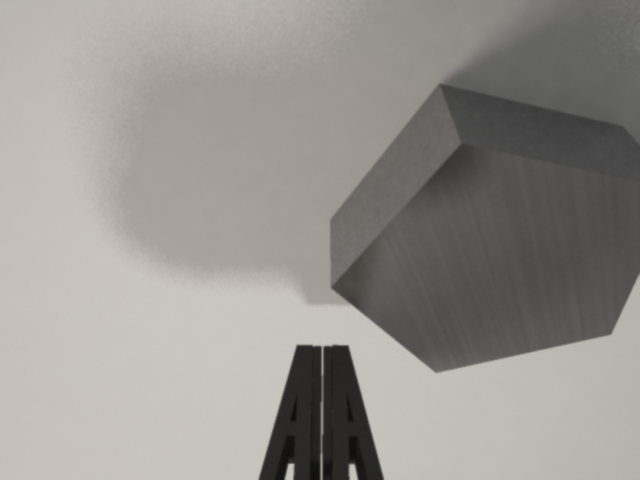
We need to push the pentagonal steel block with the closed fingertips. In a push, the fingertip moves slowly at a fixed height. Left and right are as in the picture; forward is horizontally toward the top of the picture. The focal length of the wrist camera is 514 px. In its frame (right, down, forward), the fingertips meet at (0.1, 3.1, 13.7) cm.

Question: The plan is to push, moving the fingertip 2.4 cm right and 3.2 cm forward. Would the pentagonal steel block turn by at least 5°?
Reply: Yes.

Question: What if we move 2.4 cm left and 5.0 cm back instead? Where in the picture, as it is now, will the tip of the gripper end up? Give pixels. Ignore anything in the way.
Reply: (250, 446)
